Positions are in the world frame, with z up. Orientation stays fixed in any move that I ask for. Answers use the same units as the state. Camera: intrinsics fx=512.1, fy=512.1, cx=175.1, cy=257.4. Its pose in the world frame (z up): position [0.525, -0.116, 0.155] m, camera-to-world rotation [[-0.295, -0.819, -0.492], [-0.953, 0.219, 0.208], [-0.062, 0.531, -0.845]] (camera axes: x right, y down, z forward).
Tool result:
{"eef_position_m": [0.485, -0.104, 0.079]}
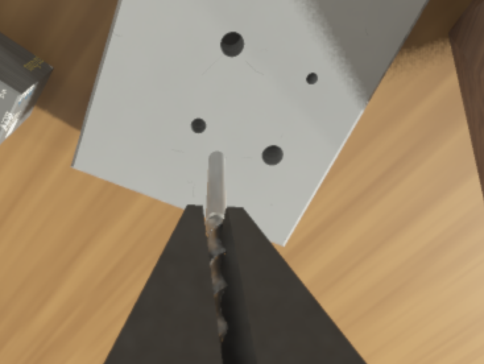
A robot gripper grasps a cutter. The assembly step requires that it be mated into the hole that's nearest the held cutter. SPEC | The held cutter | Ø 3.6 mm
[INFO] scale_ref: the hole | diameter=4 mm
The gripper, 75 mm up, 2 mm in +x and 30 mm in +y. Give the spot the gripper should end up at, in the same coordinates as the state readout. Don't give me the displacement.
[0.487, -0.074, 0.154]
